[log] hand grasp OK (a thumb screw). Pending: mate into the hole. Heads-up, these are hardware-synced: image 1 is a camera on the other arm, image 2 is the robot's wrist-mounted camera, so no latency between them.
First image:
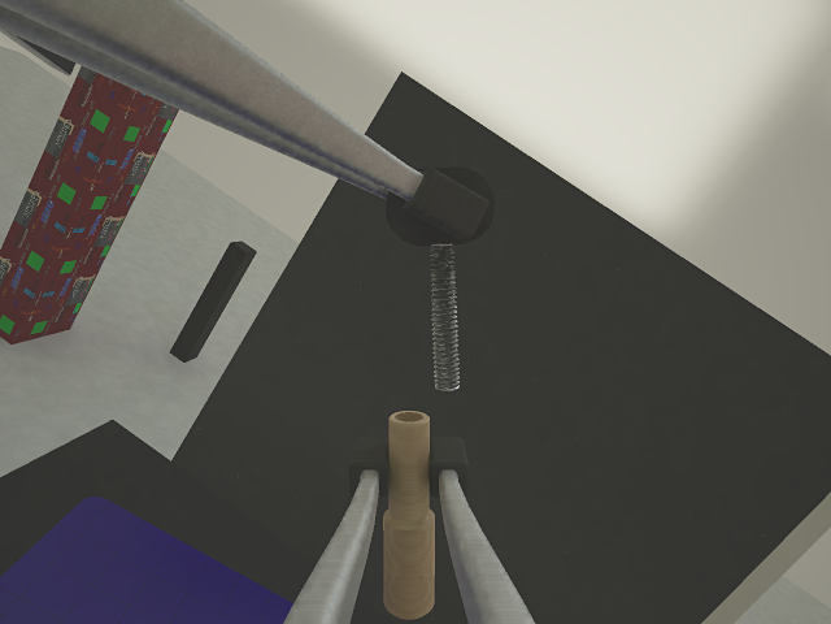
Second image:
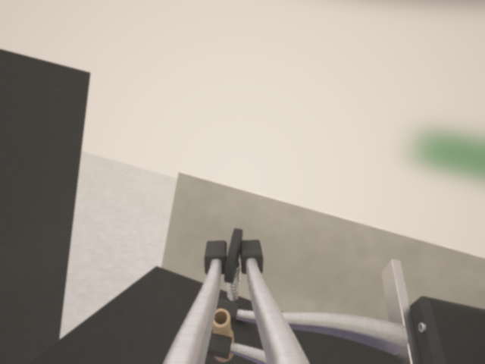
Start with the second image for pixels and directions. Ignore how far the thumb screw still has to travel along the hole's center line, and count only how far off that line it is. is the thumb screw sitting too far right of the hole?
yes
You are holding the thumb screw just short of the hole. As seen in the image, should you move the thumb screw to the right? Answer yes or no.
No
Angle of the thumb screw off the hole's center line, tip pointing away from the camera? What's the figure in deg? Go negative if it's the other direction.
3.2
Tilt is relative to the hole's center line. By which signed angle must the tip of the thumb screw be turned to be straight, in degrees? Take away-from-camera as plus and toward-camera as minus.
-3.2°
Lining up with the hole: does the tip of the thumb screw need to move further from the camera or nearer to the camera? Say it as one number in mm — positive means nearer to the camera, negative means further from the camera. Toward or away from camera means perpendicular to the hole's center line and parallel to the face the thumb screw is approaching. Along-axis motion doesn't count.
7
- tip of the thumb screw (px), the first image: (447, 387)
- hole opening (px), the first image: (409, 416)
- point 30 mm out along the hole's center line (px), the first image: (409, 296)
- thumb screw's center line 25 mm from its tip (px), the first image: (443, 282)
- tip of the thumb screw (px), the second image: (233, 295)
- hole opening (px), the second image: (220, 317)
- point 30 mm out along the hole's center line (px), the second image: (218, 290)
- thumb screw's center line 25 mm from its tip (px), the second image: (233, 273)
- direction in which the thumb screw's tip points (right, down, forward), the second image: [-0.02, 0.69, 0.72]
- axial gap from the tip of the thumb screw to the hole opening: 9 mm
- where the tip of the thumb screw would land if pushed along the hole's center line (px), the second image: (233, 303)
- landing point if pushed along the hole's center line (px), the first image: (446, 424)
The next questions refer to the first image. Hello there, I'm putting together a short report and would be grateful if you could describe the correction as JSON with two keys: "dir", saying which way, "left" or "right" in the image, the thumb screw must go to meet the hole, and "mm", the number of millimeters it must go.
{"dir": "left", "mm": 9}
